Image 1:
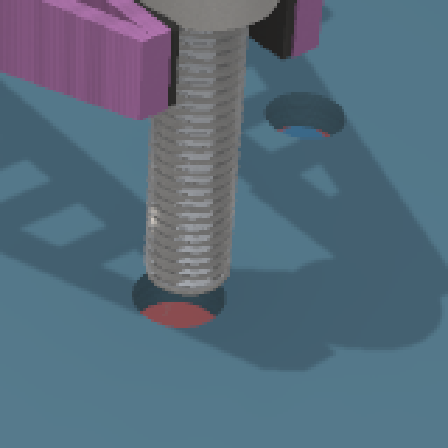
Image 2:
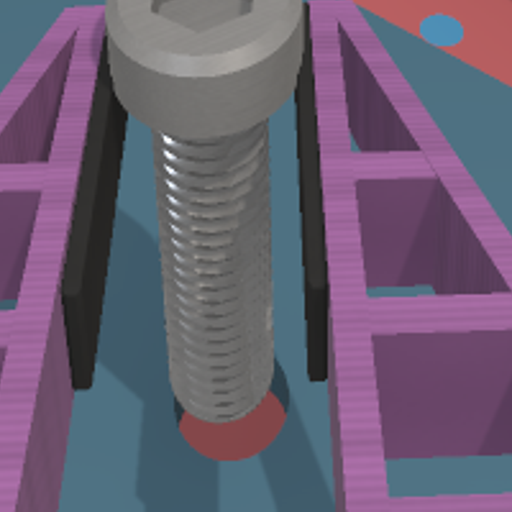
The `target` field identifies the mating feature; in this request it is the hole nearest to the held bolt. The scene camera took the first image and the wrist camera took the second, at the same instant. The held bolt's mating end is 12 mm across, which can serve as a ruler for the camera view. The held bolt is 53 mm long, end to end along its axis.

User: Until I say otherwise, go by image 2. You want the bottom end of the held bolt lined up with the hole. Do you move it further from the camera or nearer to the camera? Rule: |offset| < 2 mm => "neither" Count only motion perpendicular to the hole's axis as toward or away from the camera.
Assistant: neither

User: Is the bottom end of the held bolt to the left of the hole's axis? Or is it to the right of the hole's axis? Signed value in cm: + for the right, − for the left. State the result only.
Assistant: -0.10
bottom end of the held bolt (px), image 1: [186, 269]
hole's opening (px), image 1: [178, 295]
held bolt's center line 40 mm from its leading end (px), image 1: [202, 20]
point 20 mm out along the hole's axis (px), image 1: [185, 179]
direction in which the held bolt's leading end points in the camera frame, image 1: [-0.03, 0.84, 0.54]
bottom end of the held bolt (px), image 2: [221, 369]
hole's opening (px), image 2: [231, 397]
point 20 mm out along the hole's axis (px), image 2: [226, 271]
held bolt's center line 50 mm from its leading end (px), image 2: [204, 12]
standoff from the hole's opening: 0.44 cm
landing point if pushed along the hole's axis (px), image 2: [223, 395]
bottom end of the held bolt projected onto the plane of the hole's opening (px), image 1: [185, 293]
